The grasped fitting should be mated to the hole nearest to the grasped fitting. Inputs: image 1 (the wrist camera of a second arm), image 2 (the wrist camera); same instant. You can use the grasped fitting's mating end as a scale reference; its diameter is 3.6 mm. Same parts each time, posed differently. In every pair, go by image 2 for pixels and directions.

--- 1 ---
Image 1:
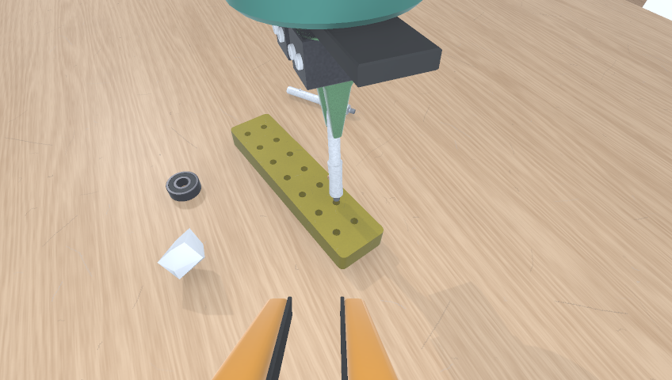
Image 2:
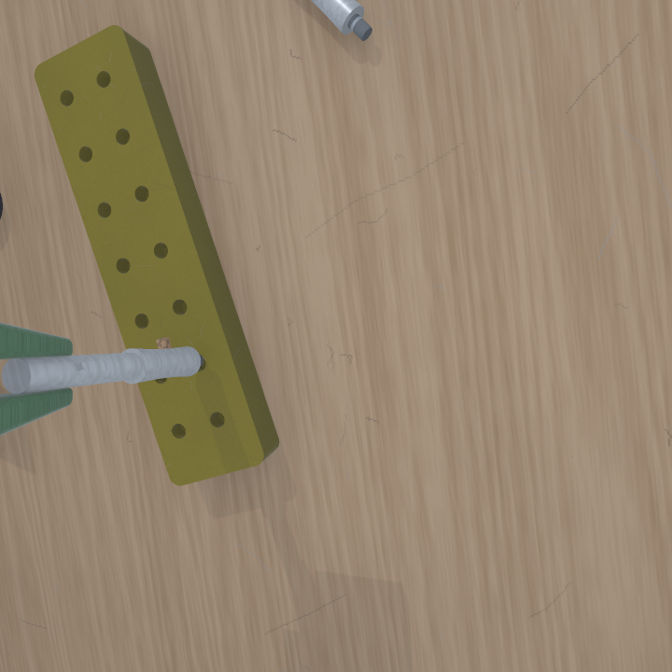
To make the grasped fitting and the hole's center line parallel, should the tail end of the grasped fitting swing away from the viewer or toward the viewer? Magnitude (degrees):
toward, 0.5°

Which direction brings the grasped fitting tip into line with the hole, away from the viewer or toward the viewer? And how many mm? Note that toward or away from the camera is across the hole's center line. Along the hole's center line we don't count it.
away, 0.7 mm

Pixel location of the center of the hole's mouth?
x=198, y=363

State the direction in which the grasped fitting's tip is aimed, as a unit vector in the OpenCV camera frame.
[0.27, 0.00, 0.96]

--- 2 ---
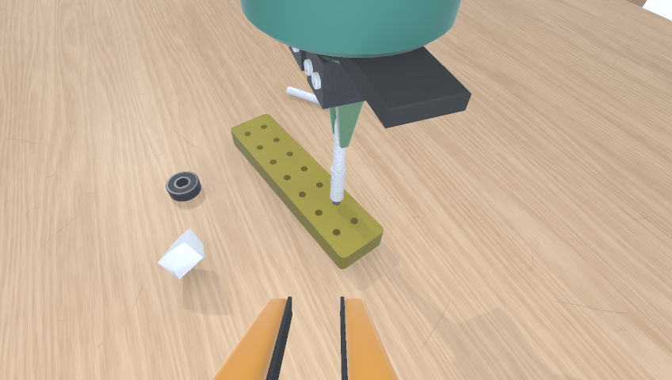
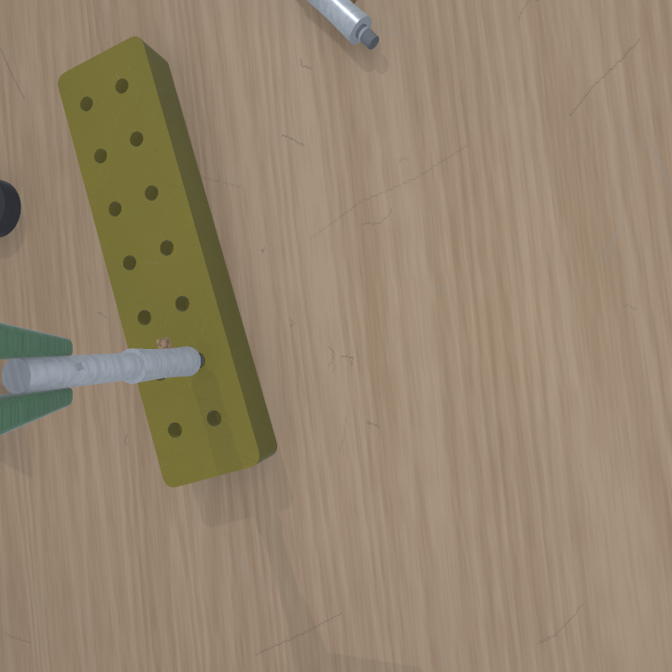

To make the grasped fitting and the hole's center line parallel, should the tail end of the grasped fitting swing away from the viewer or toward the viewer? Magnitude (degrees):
0.0°

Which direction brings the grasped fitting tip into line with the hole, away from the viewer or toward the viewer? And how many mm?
0.0 mm

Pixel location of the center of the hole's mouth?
x=198, y=360

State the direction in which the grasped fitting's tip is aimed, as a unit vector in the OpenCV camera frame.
[0.27, 0.00, 0.96]

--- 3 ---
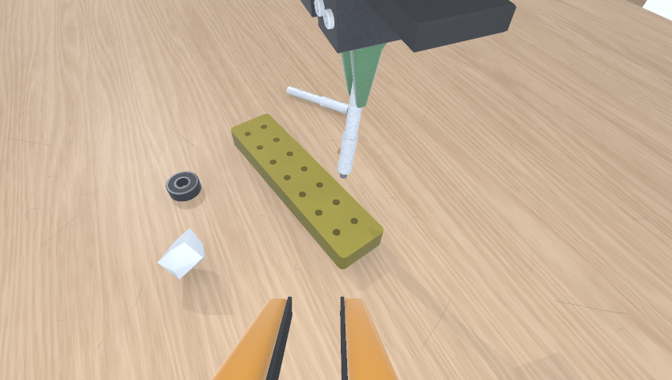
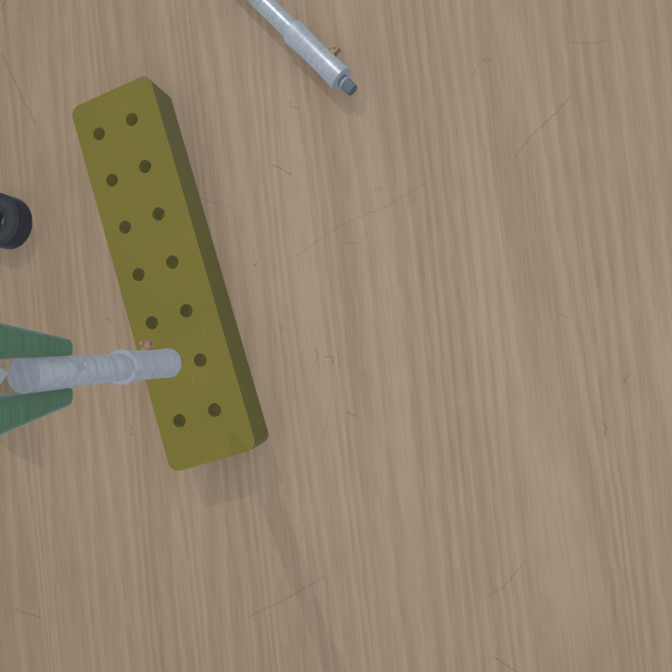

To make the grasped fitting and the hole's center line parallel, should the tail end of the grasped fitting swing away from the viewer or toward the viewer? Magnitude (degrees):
away, 4.3°

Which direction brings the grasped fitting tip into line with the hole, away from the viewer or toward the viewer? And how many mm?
away, 3.1 mm

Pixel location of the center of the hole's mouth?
x=200, y=360

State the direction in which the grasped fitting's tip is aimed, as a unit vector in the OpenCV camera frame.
[0.14, 0.01, 0.99]

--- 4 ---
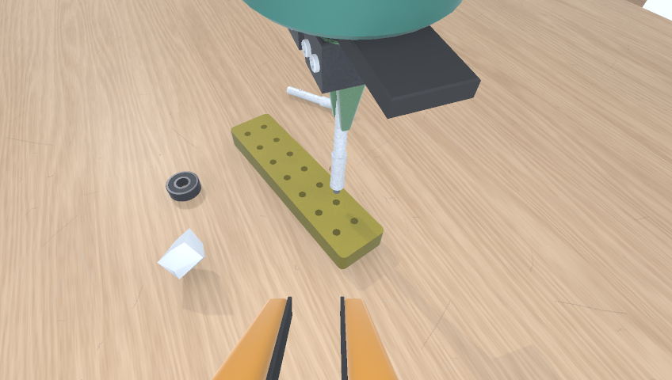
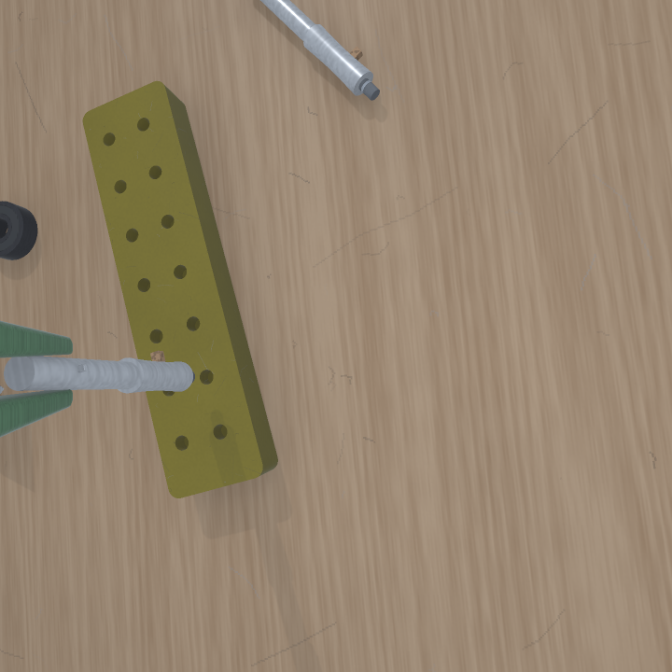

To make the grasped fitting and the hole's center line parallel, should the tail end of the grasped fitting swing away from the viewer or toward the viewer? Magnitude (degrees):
away, 0.9°

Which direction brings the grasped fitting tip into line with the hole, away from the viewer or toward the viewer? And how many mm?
toward, 0.2 mm

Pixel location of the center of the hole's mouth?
x=206, y=377

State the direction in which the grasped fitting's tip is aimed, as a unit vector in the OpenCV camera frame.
[0.22, 0.09, 0.97]
